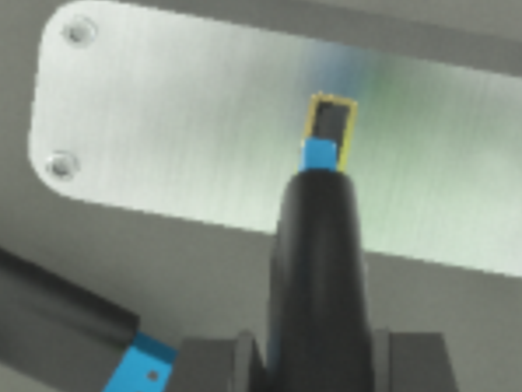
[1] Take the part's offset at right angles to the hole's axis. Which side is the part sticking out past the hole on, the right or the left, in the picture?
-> left

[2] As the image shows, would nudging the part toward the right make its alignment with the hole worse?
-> No

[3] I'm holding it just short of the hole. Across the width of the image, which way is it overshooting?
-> To the left.

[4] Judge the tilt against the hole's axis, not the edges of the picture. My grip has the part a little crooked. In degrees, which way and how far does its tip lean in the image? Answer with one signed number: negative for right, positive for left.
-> 5.6°

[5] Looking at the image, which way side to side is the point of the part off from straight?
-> Left

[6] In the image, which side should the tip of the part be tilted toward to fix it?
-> Right

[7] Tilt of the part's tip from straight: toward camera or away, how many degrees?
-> Toward, 1.7°
